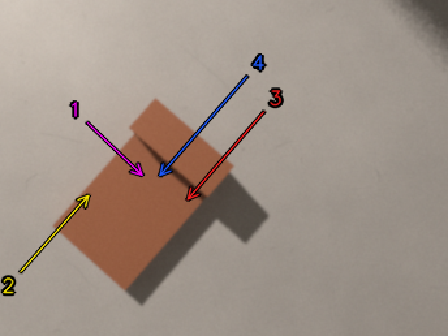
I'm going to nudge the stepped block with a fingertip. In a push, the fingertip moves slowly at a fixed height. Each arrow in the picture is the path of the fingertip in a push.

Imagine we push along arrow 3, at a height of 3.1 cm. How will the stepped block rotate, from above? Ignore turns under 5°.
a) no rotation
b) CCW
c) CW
c
